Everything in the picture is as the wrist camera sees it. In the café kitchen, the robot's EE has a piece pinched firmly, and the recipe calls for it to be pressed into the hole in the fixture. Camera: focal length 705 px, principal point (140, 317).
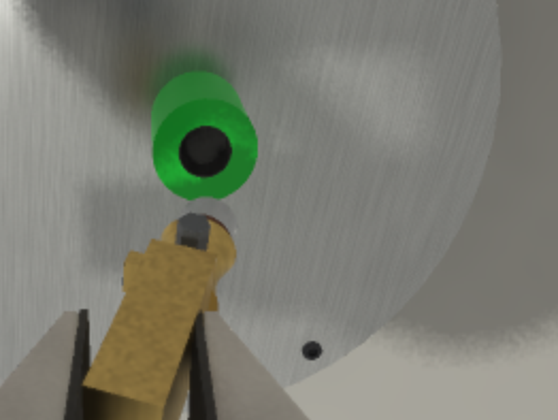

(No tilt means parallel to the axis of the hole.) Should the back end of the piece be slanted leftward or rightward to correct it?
It should be slanted rightward.
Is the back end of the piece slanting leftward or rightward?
It slants leftward.
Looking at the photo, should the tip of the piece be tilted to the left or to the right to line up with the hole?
To the left.
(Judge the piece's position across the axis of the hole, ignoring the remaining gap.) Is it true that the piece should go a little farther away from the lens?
No
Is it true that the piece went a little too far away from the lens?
Yes
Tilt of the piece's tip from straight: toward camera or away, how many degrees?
Toward, 8.2°
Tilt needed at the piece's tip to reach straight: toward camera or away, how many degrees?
Away, 8.2°
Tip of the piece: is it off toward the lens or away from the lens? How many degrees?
Toward the lens, 8.2°
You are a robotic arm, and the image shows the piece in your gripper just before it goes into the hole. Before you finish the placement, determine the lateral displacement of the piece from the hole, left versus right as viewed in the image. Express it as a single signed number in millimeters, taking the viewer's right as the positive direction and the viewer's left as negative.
-2.1 mm
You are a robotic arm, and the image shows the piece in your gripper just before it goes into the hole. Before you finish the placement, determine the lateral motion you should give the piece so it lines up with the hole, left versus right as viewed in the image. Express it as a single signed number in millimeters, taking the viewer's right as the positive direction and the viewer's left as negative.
+2.1 mm
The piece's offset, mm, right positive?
-2.1 mm
